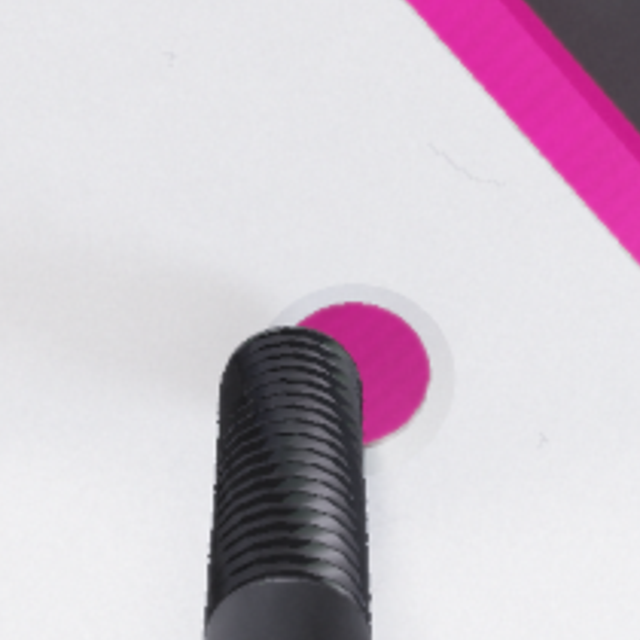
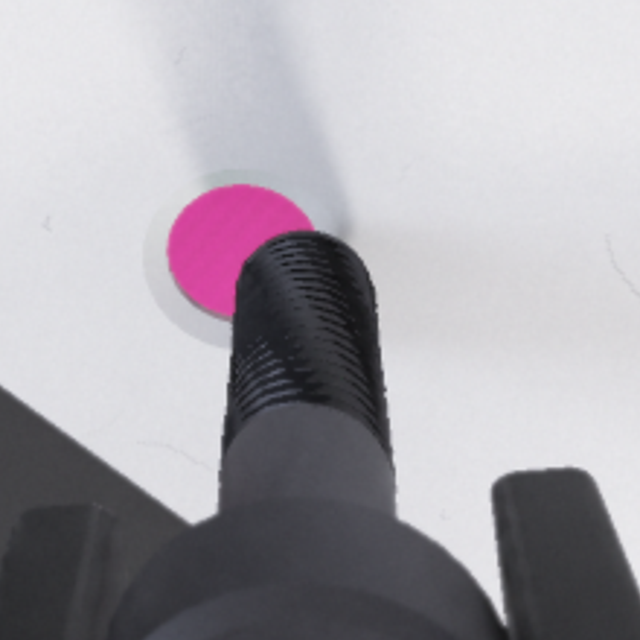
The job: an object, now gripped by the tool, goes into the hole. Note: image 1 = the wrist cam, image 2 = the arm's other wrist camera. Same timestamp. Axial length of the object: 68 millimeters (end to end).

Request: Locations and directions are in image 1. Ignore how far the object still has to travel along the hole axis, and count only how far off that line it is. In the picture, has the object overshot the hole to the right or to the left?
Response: It has overshot to the left.

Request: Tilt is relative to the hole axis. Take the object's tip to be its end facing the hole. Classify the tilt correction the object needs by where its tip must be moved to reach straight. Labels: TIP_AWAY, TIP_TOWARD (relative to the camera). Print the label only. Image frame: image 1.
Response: TIP_AWAY

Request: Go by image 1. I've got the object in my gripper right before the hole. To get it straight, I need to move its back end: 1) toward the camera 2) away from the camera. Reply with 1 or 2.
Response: 1

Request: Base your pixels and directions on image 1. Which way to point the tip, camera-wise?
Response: Away from the camera.

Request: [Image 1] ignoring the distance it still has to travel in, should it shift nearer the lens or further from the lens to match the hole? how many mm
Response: further from the lens, 1.7 mm

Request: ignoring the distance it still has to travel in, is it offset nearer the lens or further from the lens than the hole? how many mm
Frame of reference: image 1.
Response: nearer the lens, 1.7 mm

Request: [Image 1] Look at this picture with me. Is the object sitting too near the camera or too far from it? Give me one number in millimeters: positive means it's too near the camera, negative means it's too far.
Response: +1.7 mm
